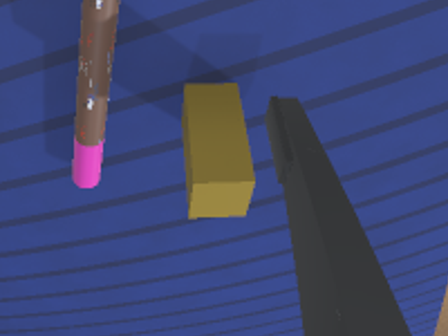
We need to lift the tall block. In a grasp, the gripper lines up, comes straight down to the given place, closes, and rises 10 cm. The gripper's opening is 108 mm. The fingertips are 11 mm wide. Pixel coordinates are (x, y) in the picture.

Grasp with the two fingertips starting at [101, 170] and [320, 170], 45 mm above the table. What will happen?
It's held firmly, and lifts cleanly.
